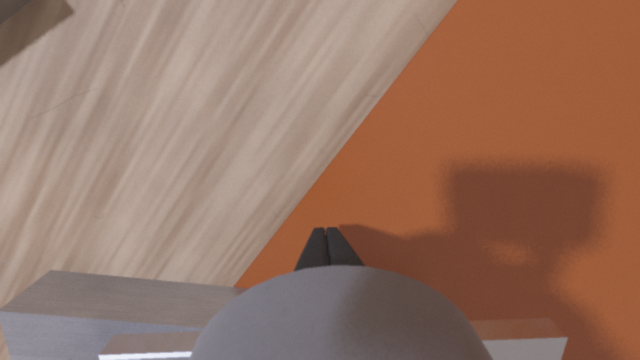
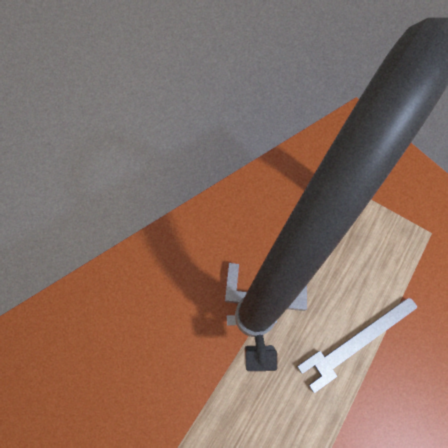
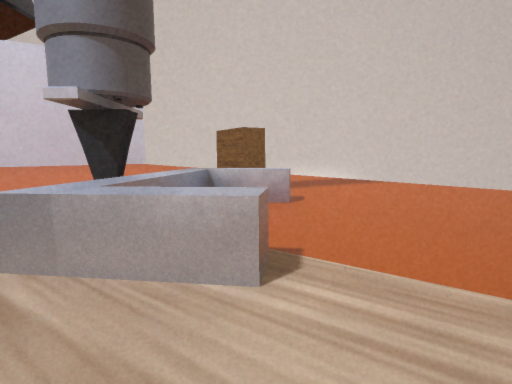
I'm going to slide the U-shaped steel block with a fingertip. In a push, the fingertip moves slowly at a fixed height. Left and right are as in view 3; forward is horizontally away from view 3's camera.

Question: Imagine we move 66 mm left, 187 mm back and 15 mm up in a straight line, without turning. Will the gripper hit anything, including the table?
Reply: No.
